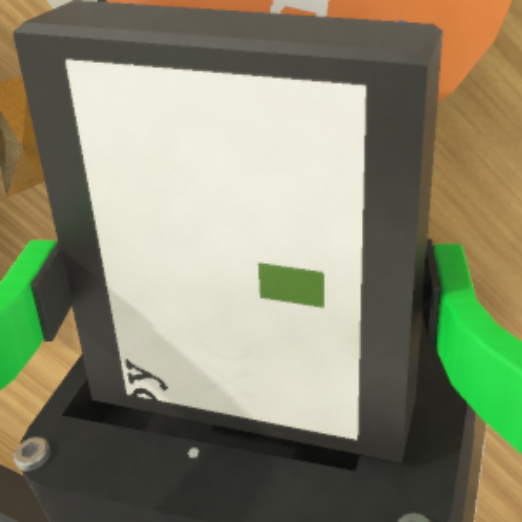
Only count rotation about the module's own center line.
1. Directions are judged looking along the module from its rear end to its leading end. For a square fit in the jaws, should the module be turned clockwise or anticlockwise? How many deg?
13.5° anticlockwise
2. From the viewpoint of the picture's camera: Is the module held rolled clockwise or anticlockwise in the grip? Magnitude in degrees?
13.5° clockwise
